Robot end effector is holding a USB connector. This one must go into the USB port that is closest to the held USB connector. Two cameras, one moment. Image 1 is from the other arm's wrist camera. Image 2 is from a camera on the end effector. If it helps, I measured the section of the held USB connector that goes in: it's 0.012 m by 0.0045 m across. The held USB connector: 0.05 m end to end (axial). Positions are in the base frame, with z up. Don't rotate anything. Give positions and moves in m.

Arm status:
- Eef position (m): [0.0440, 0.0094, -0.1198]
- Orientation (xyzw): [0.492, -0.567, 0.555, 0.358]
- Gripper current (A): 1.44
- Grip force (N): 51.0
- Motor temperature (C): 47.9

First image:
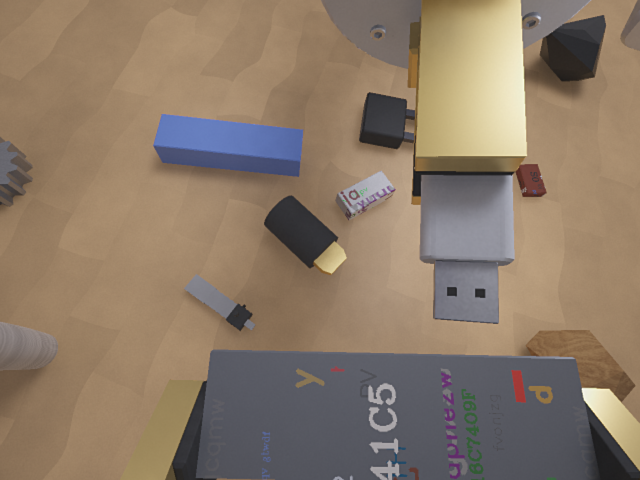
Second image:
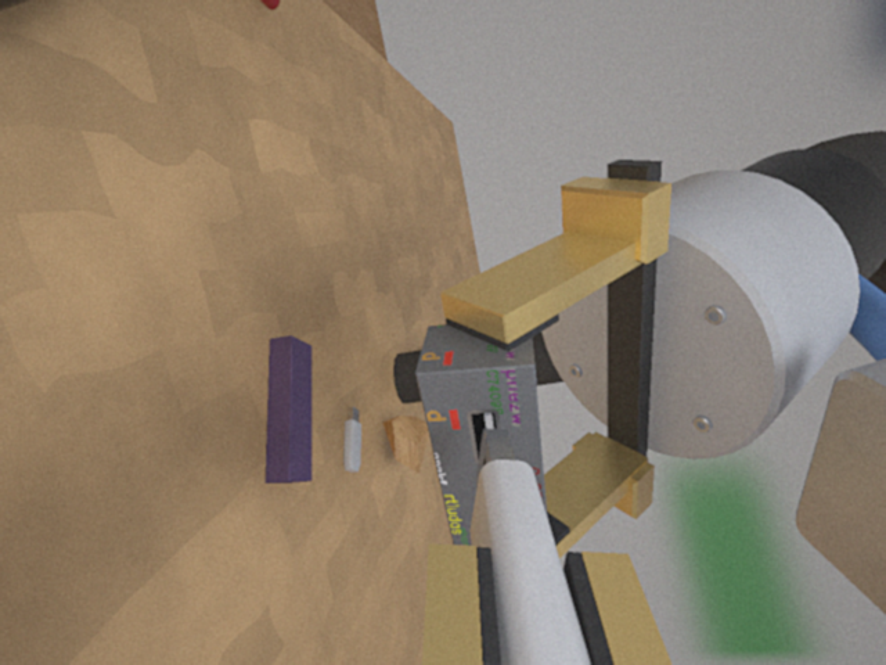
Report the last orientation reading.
[0.492, -0.567, 0.555, 0.358]
